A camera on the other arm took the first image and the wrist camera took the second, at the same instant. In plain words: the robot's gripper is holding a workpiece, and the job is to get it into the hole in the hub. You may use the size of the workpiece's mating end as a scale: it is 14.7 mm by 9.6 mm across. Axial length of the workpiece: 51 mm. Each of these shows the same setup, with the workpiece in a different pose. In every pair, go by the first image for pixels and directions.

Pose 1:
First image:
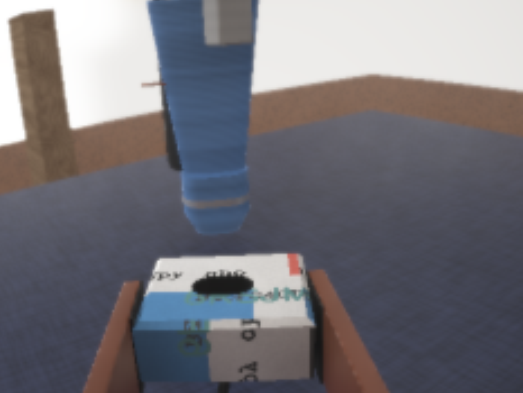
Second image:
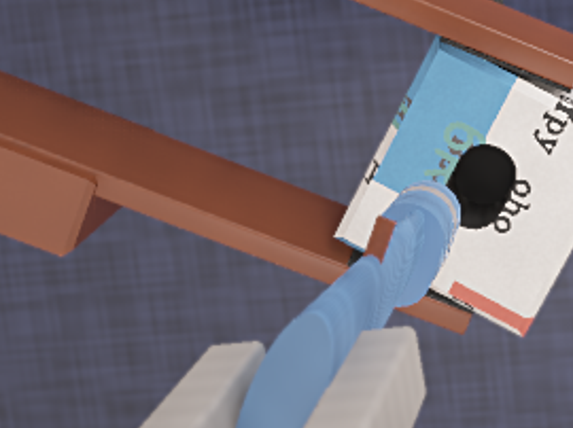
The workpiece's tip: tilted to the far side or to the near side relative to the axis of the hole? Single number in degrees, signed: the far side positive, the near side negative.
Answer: 3
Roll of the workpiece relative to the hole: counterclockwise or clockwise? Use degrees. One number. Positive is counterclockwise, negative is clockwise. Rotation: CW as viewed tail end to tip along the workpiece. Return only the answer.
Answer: 8
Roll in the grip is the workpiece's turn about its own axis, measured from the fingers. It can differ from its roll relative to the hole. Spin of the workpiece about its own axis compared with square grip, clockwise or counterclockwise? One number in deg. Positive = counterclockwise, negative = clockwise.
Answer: -28
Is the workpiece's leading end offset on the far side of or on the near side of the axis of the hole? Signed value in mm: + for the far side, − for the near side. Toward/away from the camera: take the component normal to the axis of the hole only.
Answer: -4.5
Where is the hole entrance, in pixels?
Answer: (222, 285)

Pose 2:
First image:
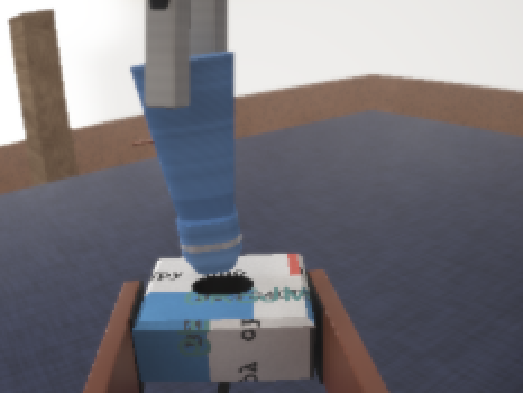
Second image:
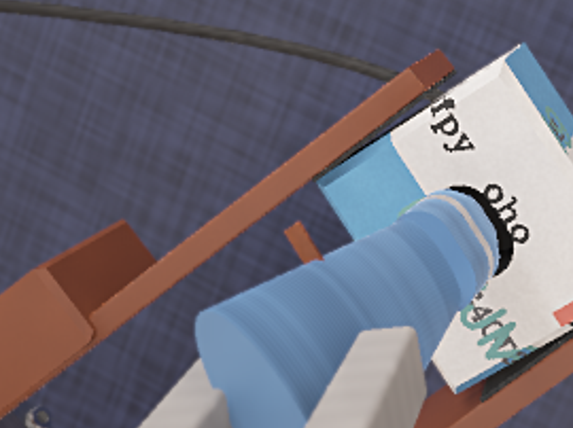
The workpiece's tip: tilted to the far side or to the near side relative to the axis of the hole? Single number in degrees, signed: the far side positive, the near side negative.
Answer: 3
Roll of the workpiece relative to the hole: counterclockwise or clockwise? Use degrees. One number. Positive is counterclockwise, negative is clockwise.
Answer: 2
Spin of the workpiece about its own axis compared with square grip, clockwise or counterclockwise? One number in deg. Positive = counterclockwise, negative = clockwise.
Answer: 27
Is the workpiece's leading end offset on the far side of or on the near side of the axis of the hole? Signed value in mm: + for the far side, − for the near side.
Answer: 2.2
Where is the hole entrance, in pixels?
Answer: (222, 285)
